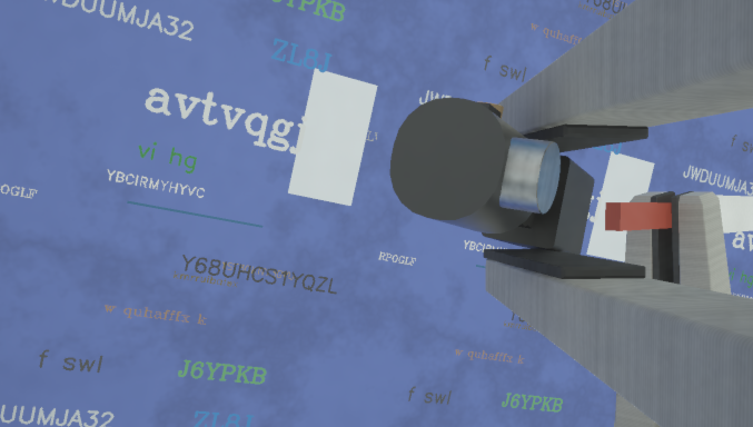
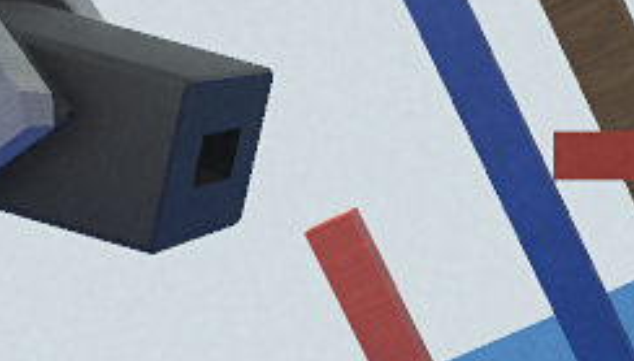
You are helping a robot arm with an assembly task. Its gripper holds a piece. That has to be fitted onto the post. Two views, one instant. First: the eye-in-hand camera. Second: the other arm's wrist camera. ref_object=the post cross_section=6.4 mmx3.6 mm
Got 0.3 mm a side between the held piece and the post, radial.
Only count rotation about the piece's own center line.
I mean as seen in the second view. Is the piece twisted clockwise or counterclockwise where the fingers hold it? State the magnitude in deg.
counterclockwise, 8°

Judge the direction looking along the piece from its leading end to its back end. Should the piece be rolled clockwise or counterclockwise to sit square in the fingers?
clockwise

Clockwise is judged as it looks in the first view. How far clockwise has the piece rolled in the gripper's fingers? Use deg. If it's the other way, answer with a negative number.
+8
